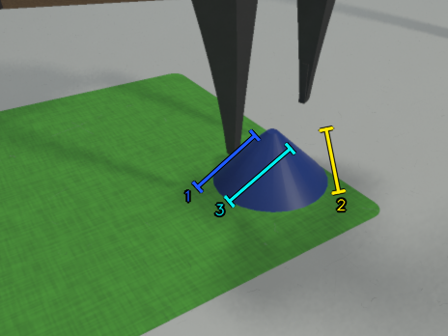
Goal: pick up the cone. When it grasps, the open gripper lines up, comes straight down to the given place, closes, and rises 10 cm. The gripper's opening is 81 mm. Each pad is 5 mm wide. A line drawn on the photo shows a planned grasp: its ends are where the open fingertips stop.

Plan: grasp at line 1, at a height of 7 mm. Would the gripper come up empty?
Yes.
